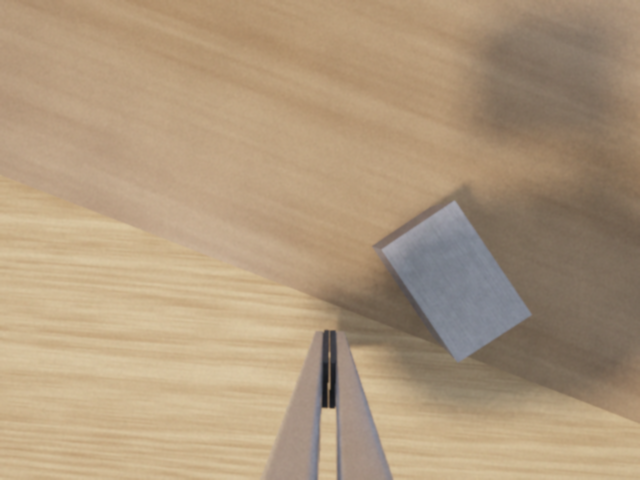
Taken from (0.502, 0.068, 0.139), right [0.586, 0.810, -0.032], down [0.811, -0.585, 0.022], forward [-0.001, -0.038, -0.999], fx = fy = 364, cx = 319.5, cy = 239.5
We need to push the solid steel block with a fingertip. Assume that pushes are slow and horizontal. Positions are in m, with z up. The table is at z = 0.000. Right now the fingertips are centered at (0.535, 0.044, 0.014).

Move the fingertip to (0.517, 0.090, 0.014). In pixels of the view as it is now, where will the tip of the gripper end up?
(409, 231)

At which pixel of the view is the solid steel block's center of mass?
(442, 276)

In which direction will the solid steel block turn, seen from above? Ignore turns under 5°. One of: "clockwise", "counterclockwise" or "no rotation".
clockwise
